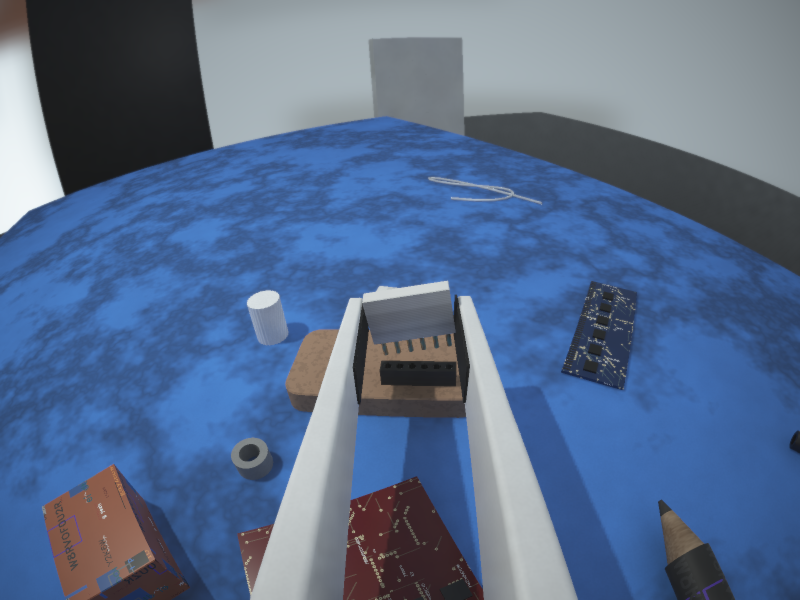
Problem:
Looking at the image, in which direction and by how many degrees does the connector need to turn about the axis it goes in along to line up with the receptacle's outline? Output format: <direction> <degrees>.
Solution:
clockwise 5
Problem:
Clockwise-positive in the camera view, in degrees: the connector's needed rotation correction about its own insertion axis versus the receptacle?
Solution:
5°
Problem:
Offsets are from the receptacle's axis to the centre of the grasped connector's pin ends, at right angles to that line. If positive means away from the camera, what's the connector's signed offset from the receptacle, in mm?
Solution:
-1.7 mm
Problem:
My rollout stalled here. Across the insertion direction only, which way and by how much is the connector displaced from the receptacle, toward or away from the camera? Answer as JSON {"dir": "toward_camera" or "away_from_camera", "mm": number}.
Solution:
{"dir": "toward_camera", "mm": 1.7}
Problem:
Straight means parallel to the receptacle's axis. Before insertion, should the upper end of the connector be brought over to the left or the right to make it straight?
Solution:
right
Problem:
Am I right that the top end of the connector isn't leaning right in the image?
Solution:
Yes
